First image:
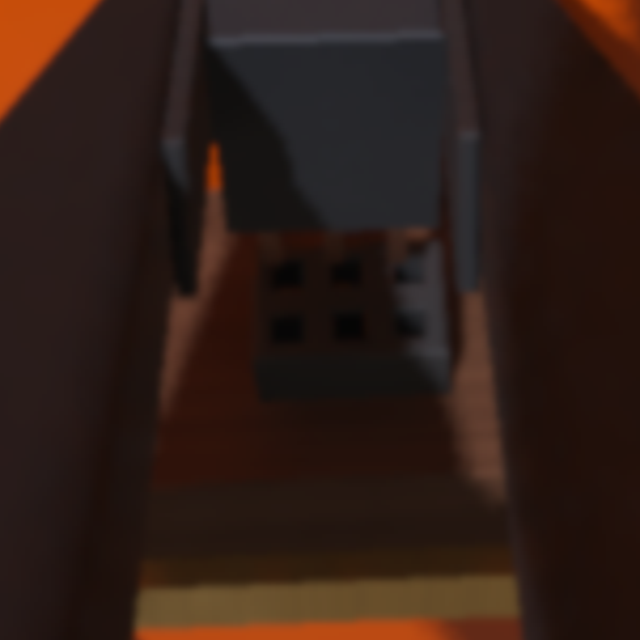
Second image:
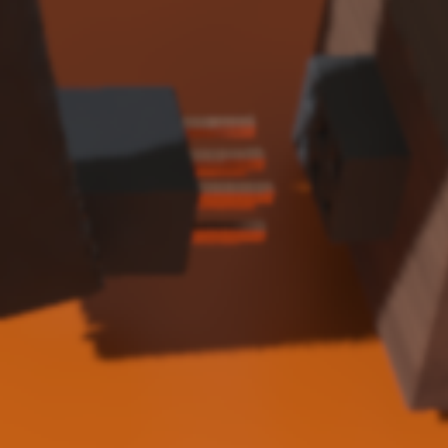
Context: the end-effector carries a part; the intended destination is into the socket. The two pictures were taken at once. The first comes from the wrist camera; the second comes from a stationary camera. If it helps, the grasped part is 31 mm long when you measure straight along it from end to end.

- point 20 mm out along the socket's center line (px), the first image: [330, 156]
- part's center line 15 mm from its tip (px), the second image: [111, 181]
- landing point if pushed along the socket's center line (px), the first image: [339, 267]
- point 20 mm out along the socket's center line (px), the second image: [123, 158]
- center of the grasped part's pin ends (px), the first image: [334, 228]

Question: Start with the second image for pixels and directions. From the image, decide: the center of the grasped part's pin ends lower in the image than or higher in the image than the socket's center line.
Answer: lower
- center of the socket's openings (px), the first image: [348, 297]

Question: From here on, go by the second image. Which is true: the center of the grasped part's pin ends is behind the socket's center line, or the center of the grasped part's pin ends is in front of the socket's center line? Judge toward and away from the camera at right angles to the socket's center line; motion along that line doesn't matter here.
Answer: behind

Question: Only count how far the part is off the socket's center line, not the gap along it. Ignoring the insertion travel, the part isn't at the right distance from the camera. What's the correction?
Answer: Bring it closer to the camera.
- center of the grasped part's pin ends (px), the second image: [258, 178]
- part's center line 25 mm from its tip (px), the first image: [324, 33]
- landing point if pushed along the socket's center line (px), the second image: [314, 175]

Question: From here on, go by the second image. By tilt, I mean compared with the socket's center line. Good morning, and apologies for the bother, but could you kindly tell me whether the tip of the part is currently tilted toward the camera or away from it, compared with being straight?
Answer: Toward

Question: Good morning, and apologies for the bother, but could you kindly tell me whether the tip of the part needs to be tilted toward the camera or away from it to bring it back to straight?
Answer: Away
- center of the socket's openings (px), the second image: [317, 149]
